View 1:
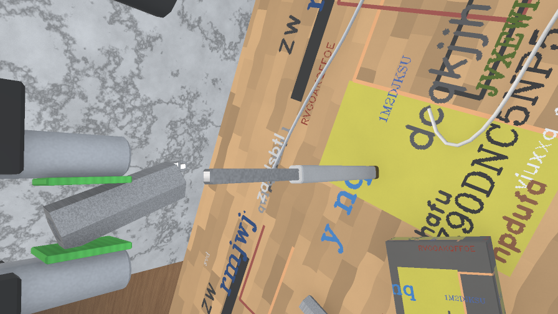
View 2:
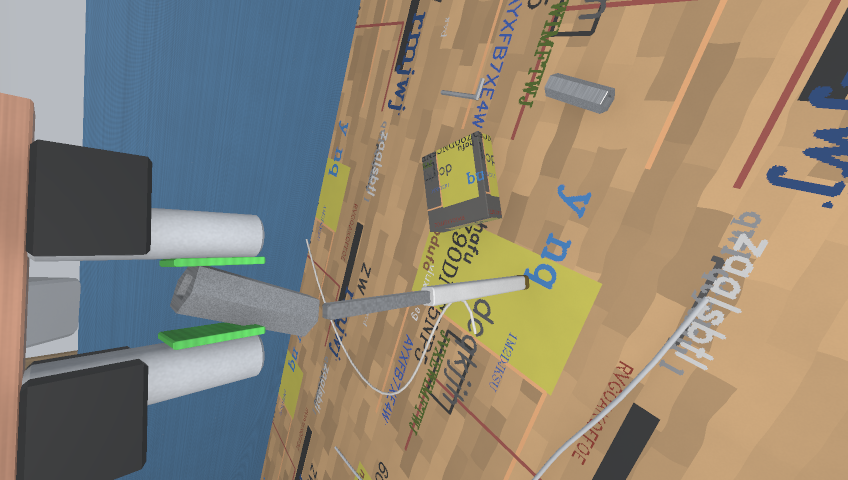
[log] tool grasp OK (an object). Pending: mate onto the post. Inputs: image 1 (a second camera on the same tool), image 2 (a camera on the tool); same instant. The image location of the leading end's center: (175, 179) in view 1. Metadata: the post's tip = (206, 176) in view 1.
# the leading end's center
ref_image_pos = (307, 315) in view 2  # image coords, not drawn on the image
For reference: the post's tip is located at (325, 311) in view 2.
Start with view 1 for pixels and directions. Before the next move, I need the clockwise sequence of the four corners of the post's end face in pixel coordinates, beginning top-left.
(202, 170), (210, 169), (211, 183), (202, 183)
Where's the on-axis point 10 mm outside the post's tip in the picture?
(185, 177)
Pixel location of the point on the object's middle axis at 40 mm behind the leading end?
(59, 227)
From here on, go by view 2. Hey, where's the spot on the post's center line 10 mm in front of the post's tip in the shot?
(301, 315)
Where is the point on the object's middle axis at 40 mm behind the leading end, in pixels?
(189, 287)
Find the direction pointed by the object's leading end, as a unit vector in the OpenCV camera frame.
[0.60, 0.37, 0.71]
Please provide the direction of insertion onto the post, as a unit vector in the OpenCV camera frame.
[0.71, 0.02, 0.70]
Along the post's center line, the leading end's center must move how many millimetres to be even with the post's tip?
10.4 mm
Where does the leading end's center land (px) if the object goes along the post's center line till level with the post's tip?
(332, 311)
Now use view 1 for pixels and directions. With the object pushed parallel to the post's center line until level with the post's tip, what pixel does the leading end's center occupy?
(198, 178)
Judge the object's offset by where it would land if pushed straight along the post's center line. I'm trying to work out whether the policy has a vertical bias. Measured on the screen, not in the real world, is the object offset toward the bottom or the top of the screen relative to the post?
Bottom
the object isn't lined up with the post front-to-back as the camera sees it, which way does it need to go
forward, toward the camera
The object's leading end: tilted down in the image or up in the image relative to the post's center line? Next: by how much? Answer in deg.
Up, 20 degrees
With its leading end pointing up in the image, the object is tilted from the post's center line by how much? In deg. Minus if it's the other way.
20
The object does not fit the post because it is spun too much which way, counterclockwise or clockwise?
clockwise
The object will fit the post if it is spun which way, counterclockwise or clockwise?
counterclockwise
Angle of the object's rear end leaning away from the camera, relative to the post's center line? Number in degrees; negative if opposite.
6
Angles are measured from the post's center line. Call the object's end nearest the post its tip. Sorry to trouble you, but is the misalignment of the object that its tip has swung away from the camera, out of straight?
No
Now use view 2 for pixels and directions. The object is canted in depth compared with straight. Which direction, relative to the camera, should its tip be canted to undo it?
Toward the camera
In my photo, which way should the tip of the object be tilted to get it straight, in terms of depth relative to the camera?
Toward the camera
